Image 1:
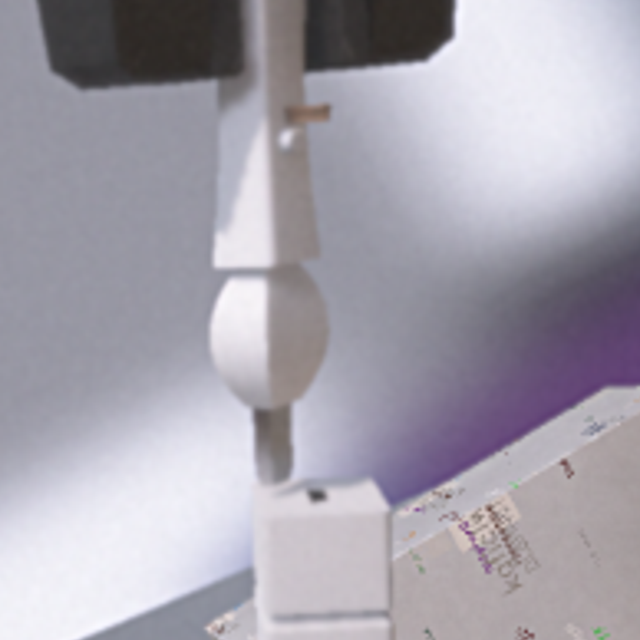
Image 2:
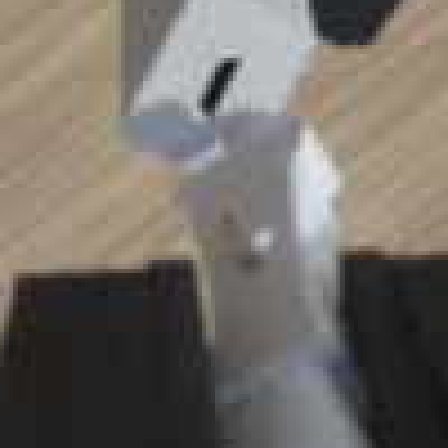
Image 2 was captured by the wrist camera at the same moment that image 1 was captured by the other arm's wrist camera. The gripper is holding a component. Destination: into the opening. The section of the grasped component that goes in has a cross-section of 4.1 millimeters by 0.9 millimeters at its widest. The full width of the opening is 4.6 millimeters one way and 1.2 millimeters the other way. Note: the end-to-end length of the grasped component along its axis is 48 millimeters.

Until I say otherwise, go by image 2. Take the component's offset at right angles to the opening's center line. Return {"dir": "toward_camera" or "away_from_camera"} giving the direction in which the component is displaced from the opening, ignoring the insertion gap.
{"dir": "away_from_camera"}
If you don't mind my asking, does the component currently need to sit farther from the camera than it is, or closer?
closer
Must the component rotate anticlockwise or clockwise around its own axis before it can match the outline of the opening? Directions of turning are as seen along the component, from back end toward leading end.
anticlockwise
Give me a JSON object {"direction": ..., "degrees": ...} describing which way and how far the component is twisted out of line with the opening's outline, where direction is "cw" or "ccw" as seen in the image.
{"direction": "cw", "degrees": 32}
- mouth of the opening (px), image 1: (317,495)
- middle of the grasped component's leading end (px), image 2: (247,123)
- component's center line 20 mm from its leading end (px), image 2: (267,258)
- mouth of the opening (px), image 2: (217,85)
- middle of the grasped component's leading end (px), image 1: (277,482)
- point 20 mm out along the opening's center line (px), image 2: (232,215)
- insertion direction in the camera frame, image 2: [0.05, -0.18, 0.98]
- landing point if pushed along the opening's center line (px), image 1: (277,494)
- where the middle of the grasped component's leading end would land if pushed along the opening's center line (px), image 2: (246,118)
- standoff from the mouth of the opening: 1 mm
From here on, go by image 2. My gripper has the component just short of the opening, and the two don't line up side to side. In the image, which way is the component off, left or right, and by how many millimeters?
Right, 2 mm
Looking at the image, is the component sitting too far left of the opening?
No
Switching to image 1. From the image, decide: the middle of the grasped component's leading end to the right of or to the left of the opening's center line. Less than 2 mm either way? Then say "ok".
left
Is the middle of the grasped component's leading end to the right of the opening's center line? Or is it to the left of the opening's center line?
left
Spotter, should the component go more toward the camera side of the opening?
Yes
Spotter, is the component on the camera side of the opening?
No
